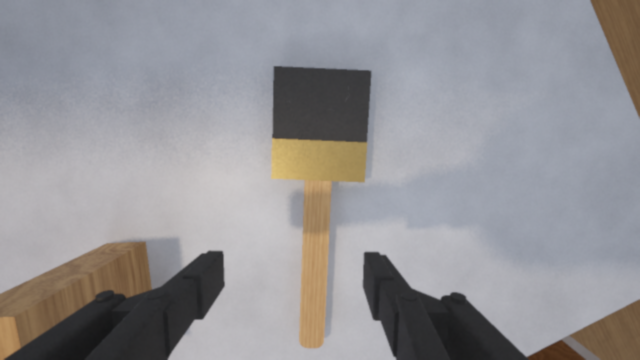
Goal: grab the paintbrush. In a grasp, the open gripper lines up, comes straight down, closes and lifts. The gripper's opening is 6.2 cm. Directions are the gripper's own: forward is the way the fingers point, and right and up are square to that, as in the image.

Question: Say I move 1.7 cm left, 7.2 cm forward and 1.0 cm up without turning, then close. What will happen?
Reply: A finger hits the paintbrush on the way in.

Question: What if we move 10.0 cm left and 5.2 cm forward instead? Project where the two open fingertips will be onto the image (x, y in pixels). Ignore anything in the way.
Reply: (93, 230) and (192, 231)

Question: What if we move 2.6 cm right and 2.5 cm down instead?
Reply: (283, 321) and (417, 321)

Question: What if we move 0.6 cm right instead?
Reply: (237, 268) and (375, 269)

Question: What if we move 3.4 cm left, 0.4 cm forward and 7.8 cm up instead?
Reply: (141, 89) and (287, 91)

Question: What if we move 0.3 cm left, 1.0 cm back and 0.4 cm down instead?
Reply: (209, 288) and (358, 288)

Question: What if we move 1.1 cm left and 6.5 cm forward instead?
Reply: (239, 225) and (330, 226)

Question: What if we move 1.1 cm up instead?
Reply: (223, 246) and (363, 247)

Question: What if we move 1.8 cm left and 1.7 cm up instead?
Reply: (182, 231) and (324, 233)
